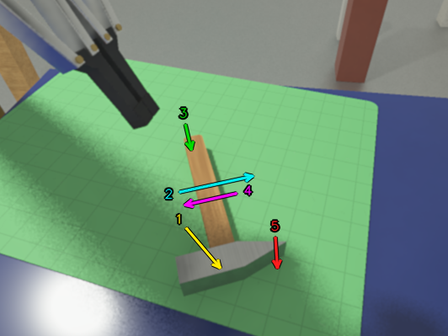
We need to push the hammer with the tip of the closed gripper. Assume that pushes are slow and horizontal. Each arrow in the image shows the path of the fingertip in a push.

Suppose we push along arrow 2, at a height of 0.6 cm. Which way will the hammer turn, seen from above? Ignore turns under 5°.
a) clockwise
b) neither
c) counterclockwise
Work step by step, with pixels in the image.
The push goes from (180, 191) to (252, 176).
In the image, it goes mostly right.
The center of mass is at (221, 256).
The push's line passes above the center of mass.
Pushing right, above the center of mass, turns it clockwise.
Answer: a
